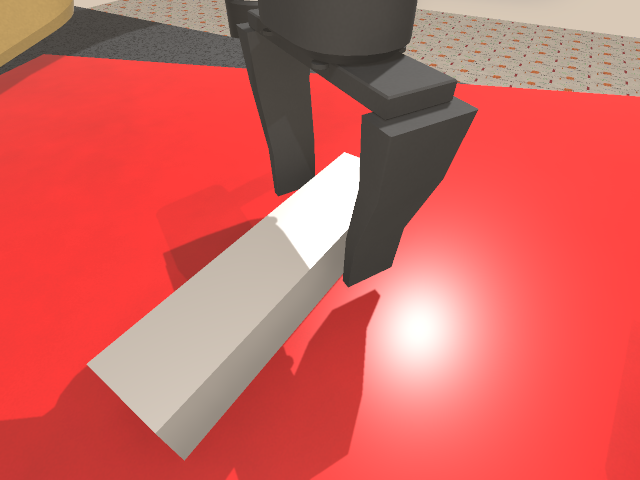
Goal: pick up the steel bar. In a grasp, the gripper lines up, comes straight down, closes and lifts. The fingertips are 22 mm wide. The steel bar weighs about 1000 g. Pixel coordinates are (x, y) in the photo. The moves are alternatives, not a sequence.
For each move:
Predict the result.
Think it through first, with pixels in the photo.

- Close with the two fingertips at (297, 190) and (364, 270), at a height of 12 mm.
Way in: clear.
The fingers overlap it by 16 mm from their tips.
Width at the pads: 46 mm
Once gripped, the pads press on it about 25° from head-on.
Weight: about 1000 g
Center of mass: (284, 267), 33 mm horizontally from the middle of where it's gripped
That's more twist than the pads can resist.
Answer: It swings in the fingers, since they grip too far from its center of mass.

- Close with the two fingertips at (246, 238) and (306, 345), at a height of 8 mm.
Way in: clear.
The fingers overlap it by 20 mm from their tips.
Width at the pads: 46 mm
Once gripped, the pads press on it about 20° from head-on.
Weight: about 1000 g
Center of mass: (284, 267), 7 mm horizontally from the middle of where it's gripped
That's more twist than the pads can resist.
Answer: It swings in the fingers, since they grip too far from its center of mass.

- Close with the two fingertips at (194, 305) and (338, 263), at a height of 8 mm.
Way in: a finger hits the steel bar at (170, 302).
Answer: A finger hits the steel bar on the way in.

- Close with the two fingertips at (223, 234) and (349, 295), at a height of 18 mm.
Way in: clear.
The fingers overlap it by 10 mm from their tips.
Width at the pads: 34 mm
Once gripped, the pads press on it head-on.
Weight: about 1000 g
Center of mass: (284, 267), 1 mm horizontally from the middle of where it's gripped
The pads can hold that.
Answer: It's held firmly, and lifts cleanly.

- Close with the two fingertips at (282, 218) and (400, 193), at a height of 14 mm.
Way in: a finger hits the steel bar at (275, 212).
Answer: A finger hits the steel bar on the way in.
